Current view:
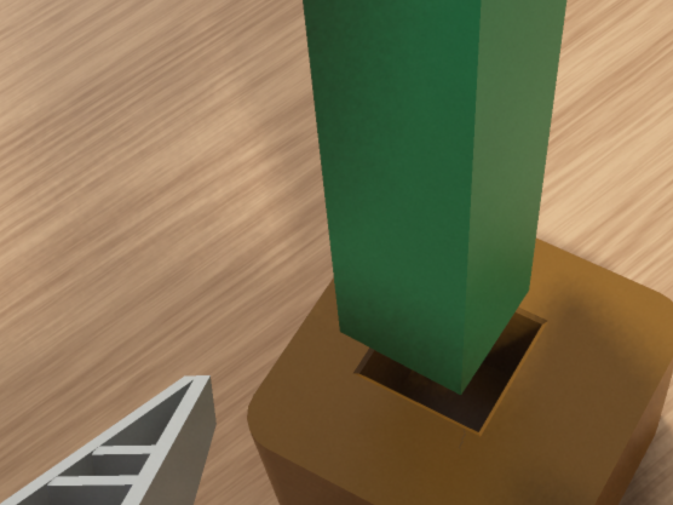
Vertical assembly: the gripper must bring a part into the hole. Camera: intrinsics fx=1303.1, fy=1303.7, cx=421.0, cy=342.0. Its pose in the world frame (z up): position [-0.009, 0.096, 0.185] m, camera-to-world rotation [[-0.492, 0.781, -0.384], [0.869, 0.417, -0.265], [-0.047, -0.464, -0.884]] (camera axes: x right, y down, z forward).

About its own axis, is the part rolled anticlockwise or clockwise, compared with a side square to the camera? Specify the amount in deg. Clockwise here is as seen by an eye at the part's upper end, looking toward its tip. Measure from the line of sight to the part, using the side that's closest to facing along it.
30° clockwise

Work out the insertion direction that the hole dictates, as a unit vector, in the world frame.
[0.00, 0.00, -1.00]

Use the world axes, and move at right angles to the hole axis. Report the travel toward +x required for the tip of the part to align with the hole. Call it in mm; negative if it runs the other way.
-4.1
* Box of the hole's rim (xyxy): [358, 268, 542, 430]

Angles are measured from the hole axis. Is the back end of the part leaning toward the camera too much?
No

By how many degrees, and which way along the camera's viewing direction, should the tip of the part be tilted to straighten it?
2° away from the camera
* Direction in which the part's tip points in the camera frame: [0.00, 0.50, 0.87]

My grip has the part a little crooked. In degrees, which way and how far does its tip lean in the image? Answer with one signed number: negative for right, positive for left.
3°

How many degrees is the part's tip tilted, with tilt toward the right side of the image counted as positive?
-3°
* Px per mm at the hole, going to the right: 6.6
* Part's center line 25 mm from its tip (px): (436, 204)

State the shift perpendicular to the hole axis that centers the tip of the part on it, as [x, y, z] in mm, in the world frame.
[-4.1, -0.3, 0.0]
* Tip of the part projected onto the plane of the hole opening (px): (439, 368)
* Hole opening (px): (451, 346)

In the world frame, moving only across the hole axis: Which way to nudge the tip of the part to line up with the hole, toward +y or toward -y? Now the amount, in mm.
0.3 mm -y
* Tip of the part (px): (435, 310)

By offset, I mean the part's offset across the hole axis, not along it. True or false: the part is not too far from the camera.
True

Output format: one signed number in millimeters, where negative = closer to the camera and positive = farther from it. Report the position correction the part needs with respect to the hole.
3.6
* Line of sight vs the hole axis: 28°
